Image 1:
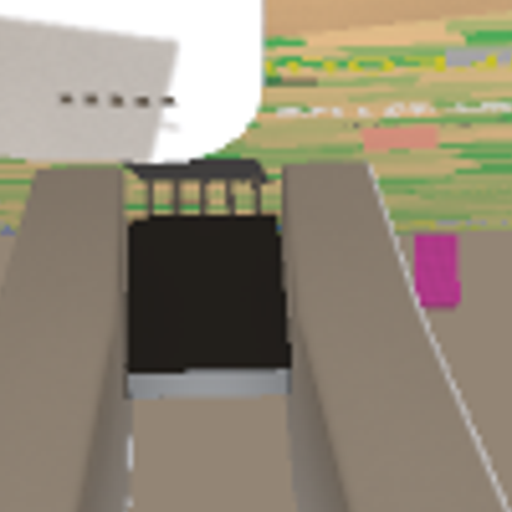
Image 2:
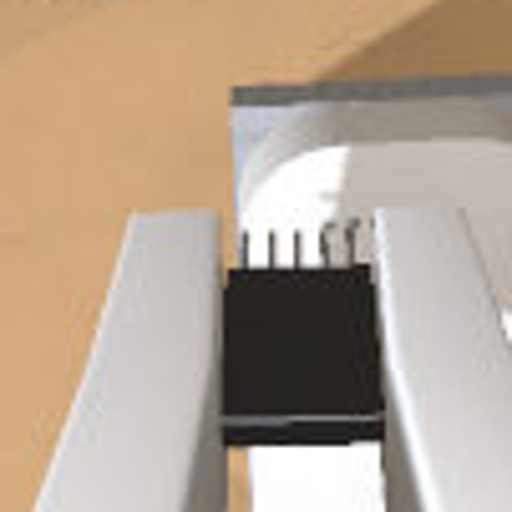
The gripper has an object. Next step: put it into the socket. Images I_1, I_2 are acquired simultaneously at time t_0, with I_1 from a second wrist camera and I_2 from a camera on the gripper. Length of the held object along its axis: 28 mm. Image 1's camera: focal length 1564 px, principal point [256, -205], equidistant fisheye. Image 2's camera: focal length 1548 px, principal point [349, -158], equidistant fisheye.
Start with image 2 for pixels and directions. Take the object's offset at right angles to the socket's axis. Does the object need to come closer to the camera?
No.
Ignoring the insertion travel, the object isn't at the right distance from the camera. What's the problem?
It's too close to the camera.
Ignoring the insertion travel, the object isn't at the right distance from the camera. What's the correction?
Move it farther from the camera.
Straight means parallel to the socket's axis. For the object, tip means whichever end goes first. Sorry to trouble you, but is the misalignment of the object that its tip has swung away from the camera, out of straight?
No
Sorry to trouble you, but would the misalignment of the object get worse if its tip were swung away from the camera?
No
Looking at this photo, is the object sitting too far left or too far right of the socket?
It's sitting too far left.
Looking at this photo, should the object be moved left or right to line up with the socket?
It should be moved right.
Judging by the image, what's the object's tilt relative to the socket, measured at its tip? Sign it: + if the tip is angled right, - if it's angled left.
5°
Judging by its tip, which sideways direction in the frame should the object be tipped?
Left
